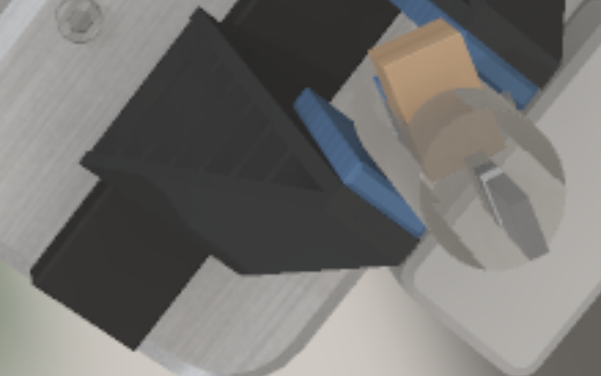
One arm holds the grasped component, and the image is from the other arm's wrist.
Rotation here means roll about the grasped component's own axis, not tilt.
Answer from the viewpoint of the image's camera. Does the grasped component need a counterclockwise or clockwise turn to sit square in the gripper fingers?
counterclockwise
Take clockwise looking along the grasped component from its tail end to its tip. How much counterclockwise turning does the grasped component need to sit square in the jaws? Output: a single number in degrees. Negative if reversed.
-29
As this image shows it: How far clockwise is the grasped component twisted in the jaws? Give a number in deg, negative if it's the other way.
29
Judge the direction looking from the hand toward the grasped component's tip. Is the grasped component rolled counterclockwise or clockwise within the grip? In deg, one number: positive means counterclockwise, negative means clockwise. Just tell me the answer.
29
